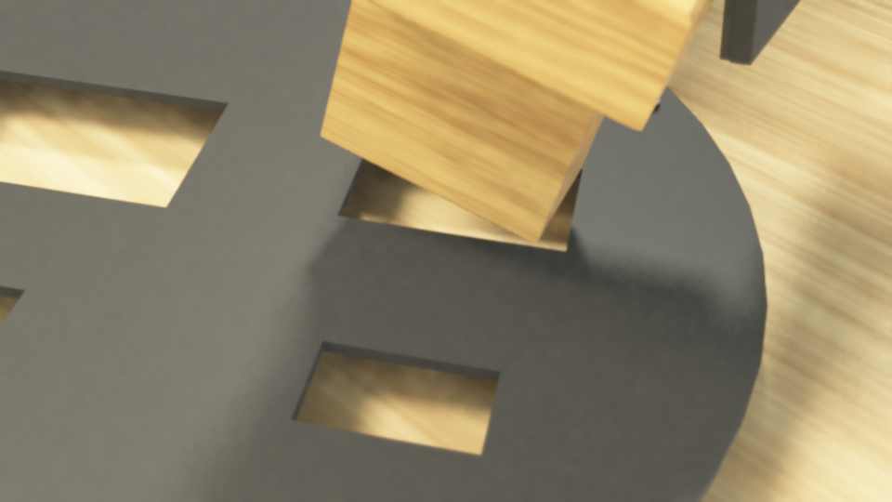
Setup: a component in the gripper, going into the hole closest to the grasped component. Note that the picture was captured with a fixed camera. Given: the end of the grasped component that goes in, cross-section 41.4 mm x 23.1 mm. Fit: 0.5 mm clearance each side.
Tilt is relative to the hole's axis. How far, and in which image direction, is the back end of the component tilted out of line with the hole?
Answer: 13.7° to the right
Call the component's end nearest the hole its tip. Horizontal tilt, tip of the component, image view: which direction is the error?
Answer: Left
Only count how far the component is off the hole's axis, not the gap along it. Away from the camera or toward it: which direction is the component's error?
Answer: Toward the camera.
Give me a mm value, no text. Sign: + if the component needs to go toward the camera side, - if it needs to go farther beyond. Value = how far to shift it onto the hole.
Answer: -6.6
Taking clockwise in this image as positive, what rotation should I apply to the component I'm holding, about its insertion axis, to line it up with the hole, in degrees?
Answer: -11.7°
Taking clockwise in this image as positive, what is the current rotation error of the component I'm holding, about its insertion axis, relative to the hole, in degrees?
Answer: +11.7°
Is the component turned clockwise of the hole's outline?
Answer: Yes.
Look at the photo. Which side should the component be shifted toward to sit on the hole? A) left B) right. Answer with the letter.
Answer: B
